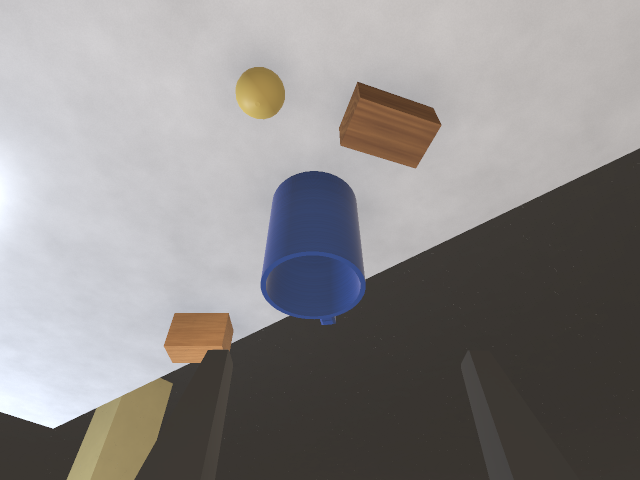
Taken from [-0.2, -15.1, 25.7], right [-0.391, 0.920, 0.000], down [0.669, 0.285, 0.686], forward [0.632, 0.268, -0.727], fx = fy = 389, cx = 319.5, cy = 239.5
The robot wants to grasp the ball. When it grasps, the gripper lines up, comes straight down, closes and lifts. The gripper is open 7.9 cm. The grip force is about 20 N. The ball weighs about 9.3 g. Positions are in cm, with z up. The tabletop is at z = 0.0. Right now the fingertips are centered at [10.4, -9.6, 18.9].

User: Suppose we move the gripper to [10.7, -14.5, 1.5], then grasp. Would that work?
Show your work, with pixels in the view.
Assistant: Open fingertips: [200, 95] and [324, 95]
Their height above the table: 1.5 cm
Way in: clear.
The fingers overlap it by 1.6 cm from their tips.
Width at the pads: 3.0 cm
Once gripped, the pads press on it head-on.
Weight: about 9.3 g
Center of mass: [260, 93], 0.1 cm horizontally from the middle of where it's gripped
The pads can hold that.
Answer: Yes.
